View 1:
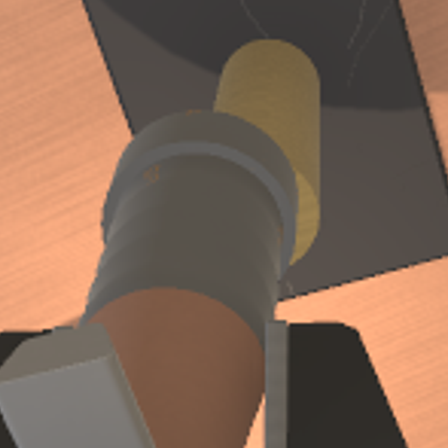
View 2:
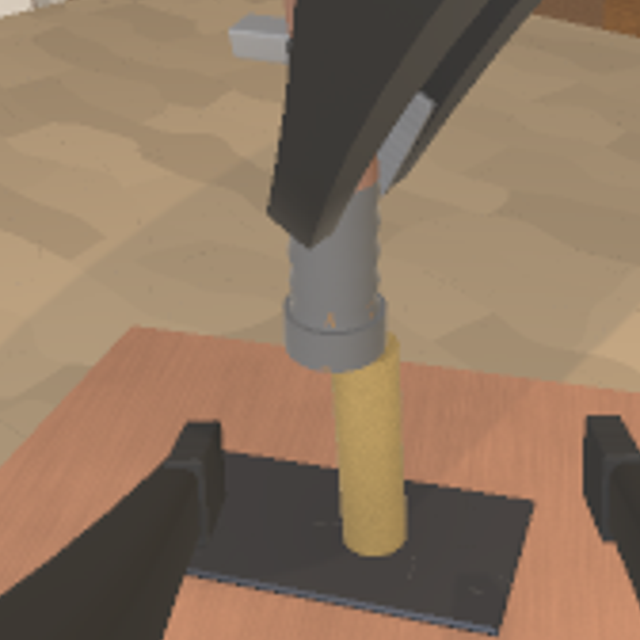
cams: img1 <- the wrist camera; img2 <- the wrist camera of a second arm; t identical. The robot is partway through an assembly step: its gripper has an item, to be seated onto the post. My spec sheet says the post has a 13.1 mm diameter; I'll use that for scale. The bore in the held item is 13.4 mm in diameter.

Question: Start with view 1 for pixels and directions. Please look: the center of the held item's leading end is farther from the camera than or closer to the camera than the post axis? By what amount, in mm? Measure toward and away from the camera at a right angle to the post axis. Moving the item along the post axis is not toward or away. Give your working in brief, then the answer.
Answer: View 1: leading end at (206, 195), post at (255, 215)
View 2: leading end at (335, 343), post at (364, 345)
Let g be the gap along the axis, d the offset away from view 1's camera, and s the offset to the right in view 1
s ≈ -5.2 mm
In view 1 it looks -1.4 mm out along the axis: 0.36 g + 0.93 d + 0.04 s = -1.4
In view 2 it looks 0.6 mm out along the axis: 0.84 g - 0.38 d + 0.37 s = 0.6
Solving: g = 2.1 mm, d = -2.1 mm
Answer: 2.1 mm closer

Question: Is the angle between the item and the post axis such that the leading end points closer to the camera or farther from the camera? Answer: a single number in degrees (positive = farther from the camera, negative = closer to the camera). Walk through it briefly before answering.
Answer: Leading end at (206, 195)
30 mm back along its center line: (176, 344)
If it were straight, that would be at (180, 321)
The difference has a component of 23.6 px farther from the camera
At about 10.84 px/mm, that's 23.6 / 10.84 = 2.2 mm
Its rear end leans asin(2.2 / 30) = 4° that way, so its leading end points closer to the camera
Answer: -4

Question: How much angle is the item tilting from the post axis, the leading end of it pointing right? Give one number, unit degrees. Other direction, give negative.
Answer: 0
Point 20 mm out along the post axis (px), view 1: (247, 294)
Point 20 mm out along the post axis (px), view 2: (358, 249)
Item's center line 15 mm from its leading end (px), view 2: (334, 273)
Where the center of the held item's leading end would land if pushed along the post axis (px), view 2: (336, 353)
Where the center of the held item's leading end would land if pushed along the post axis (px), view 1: (207, 188)

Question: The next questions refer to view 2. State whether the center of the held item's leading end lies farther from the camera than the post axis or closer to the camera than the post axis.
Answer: Closer

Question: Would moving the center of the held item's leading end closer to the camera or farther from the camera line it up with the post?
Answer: Farther
